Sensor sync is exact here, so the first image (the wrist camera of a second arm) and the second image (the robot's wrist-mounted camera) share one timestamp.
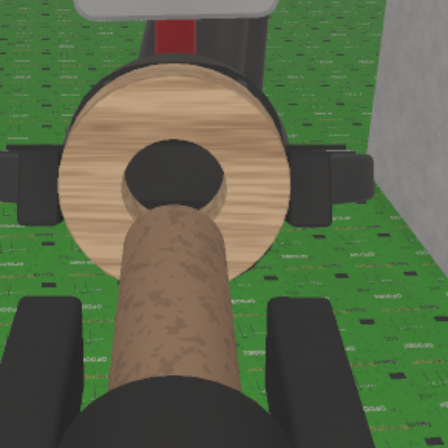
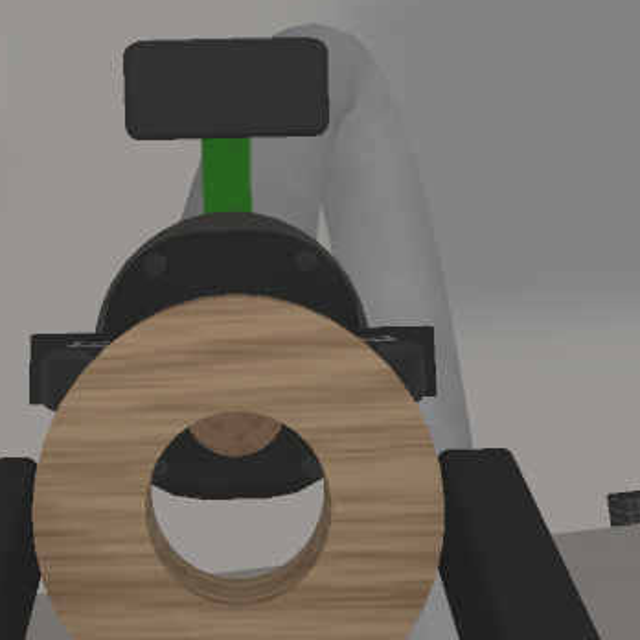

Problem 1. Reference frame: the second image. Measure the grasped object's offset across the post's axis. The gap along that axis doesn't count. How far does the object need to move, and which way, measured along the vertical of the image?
4.9 mm toward the top

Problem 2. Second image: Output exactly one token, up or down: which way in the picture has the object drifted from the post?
down
